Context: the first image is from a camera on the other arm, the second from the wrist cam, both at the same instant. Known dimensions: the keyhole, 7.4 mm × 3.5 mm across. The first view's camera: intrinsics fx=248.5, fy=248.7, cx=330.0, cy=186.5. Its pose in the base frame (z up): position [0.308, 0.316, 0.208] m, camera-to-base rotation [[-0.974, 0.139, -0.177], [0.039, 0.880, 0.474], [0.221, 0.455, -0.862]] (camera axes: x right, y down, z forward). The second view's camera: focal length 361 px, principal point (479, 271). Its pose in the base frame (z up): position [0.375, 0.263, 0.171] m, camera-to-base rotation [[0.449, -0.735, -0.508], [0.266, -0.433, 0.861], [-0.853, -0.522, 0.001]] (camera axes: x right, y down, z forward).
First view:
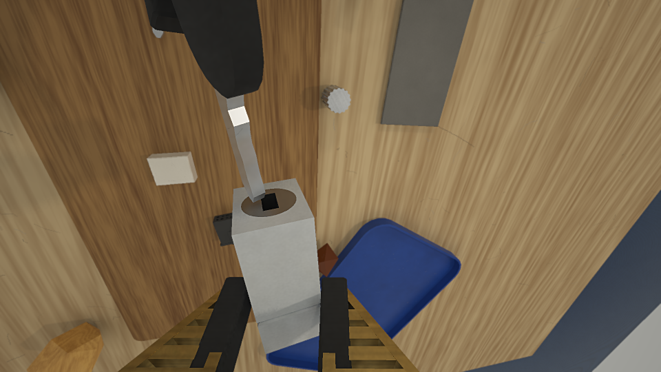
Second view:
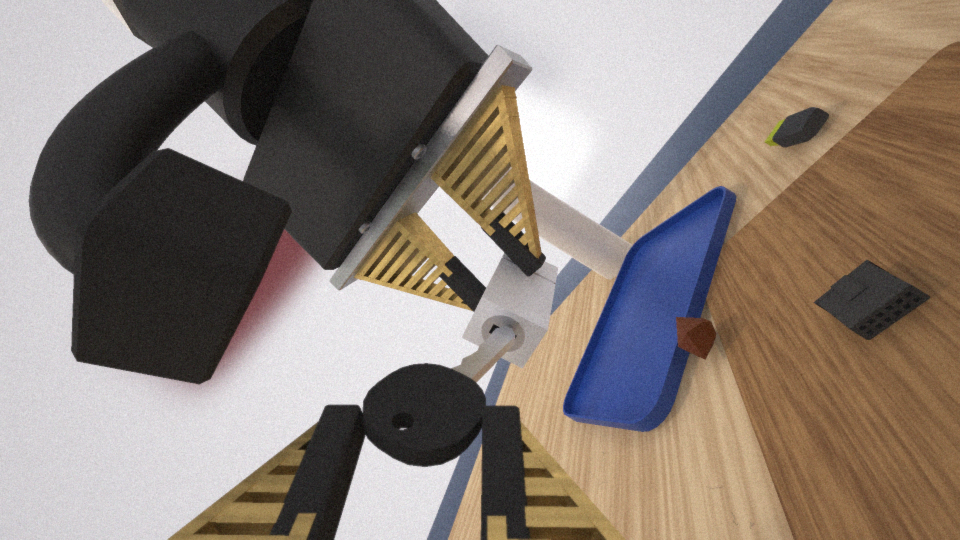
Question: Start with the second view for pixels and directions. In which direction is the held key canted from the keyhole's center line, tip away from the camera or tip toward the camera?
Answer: away
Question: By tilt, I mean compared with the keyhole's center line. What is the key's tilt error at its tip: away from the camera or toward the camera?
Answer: The tip is off by 4° away from the camera.
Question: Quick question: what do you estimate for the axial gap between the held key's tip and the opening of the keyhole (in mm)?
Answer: 1.2 mm
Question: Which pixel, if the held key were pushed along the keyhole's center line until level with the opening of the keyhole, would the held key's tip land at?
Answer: (509, 329)
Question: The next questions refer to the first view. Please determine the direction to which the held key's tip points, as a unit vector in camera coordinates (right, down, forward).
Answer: [-0.03, 0.71, 0.70]
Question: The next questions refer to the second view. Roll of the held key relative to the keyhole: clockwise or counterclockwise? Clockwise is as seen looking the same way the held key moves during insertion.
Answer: counterclockwise
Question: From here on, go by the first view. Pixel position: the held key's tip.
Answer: (256, 197)
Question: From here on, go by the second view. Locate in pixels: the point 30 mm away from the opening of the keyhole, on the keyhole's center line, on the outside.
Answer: (474, 416)
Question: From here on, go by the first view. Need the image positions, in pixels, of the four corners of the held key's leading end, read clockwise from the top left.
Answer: (249, 197), (260, 192), (264, 197), (253, 202)
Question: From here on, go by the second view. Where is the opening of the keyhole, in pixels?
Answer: (502, 334)
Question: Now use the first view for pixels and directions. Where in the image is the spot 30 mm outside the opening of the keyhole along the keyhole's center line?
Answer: (242, 56)
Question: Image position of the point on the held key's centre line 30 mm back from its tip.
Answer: (220, 57)
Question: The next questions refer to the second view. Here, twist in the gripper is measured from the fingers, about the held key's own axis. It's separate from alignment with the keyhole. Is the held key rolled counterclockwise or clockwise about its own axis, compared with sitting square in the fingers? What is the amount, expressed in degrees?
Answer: clockwise, 7 degrees
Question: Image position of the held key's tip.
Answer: (508, 331)
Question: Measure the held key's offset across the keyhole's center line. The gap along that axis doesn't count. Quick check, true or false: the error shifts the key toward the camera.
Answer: True
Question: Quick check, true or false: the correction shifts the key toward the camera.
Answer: False
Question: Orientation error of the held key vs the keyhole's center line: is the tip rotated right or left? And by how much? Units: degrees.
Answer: right, 17 degrees
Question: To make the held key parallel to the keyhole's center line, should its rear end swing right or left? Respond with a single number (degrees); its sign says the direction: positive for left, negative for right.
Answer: -17
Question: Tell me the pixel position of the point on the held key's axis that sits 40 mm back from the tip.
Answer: (414, 417)
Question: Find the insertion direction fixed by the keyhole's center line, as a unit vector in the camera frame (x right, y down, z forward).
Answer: [0.26, -0.44, 0.86]
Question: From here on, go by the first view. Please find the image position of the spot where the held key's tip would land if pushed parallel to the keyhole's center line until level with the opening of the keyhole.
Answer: (257, 201)
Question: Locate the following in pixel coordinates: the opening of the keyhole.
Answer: (269, 201)
